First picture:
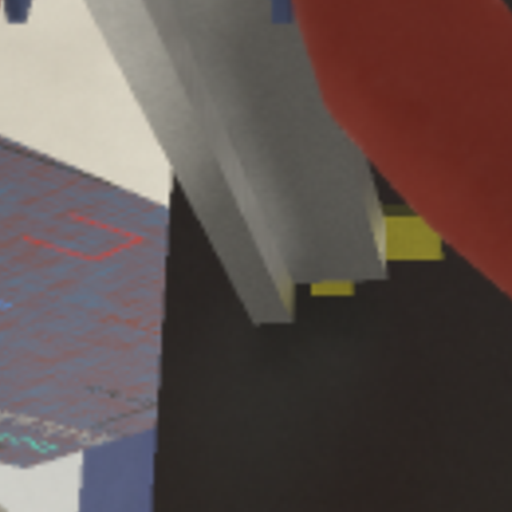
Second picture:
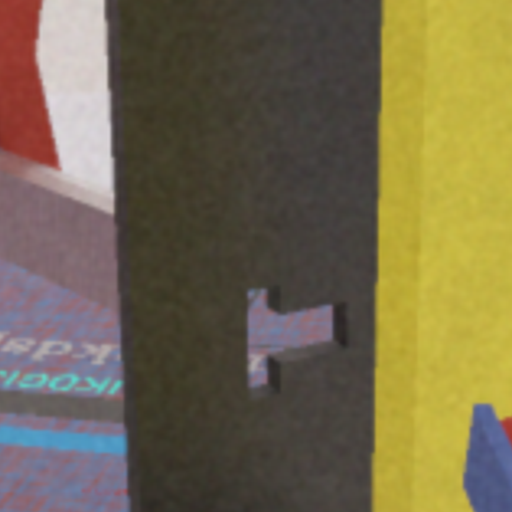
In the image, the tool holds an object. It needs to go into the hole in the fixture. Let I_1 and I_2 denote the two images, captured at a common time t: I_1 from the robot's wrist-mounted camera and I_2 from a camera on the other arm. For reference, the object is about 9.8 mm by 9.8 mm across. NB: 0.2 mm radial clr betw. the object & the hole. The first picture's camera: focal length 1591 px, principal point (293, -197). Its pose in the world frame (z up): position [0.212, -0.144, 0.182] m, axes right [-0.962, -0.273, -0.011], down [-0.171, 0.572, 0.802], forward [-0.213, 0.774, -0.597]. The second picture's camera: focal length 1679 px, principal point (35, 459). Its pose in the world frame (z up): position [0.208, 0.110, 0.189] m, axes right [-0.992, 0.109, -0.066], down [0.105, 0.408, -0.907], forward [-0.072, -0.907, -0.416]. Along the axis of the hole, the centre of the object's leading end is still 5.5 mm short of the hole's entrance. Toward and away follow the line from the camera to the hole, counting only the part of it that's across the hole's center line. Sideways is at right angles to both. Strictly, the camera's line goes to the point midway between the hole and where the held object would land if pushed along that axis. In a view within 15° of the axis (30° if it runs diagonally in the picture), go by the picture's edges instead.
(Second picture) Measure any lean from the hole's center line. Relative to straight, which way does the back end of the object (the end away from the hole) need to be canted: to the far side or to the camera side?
Far side
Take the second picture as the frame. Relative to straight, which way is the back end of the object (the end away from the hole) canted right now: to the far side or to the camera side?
Camera side
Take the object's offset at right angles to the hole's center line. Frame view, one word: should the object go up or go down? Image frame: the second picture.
down
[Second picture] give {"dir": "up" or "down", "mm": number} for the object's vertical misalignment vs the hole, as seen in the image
{"dir": "up", "mm": 1}
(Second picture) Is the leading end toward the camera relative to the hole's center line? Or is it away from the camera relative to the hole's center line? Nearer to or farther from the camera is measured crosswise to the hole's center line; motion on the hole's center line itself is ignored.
toward
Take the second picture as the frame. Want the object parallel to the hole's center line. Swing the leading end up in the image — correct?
no
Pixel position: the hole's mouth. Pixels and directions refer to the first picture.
(375, 231)
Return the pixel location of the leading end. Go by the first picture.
(321, 256)
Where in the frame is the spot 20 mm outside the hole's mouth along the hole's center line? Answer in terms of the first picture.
(385, 119)
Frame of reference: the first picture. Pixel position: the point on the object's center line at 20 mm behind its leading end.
(277, 143)
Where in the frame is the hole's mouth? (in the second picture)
(283, 326)
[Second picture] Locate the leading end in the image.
(212, 275)
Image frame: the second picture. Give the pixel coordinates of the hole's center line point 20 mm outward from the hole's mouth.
(183, 268)
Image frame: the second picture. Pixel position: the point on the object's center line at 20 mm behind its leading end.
(94, 227)
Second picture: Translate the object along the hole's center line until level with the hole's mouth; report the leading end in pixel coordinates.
(241, 292)
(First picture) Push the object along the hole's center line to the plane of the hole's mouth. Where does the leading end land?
(320, 283)
